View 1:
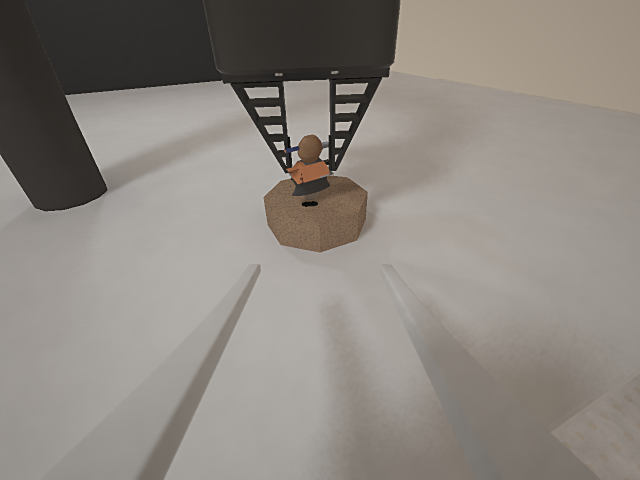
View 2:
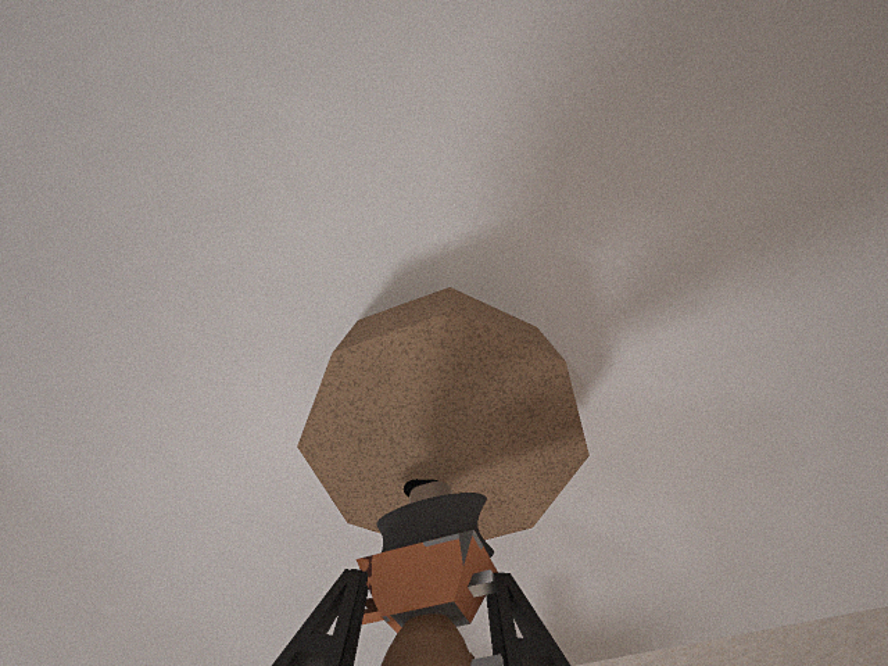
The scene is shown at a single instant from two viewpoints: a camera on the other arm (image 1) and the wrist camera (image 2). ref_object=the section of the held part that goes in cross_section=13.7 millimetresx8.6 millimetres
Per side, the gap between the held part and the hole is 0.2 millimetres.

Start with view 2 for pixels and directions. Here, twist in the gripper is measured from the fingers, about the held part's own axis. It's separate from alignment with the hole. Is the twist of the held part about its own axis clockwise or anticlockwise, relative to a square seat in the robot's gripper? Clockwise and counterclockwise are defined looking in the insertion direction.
Anticlockwise
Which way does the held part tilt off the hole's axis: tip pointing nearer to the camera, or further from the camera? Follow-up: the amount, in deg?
Nearer, 5°
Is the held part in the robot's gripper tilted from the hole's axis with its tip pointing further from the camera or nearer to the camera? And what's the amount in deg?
Nearer, 5°
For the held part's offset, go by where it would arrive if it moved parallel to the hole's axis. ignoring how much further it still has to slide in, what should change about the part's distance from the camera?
make it farther
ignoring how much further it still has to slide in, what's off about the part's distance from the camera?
it's too close
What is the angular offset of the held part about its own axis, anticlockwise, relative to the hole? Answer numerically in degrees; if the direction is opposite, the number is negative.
+24
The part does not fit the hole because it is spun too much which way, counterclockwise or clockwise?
counterclockwise
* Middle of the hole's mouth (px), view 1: (309, 203)
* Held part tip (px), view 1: (311, 196)
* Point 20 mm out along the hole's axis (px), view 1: (308, 181)
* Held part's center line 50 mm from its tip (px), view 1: (309, 138)
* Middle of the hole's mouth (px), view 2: (424, 489)
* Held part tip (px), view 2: (430, 492)
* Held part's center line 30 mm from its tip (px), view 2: (426, 609)
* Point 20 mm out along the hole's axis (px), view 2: (420, 549)
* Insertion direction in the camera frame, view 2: [-0.01, -0.35, 0.94]
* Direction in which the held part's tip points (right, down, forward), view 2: [0.00, -0.44, 0.90]
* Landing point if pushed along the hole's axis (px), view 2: (431, 480)
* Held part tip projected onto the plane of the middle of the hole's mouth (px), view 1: (312, 201)
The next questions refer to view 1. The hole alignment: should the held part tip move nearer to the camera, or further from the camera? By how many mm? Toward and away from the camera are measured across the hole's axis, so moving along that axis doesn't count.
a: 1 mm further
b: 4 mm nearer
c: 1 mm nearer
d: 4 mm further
b
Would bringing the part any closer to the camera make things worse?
No
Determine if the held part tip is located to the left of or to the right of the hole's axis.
Right
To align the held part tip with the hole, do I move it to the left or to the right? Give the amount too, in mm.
Left, 2 mm
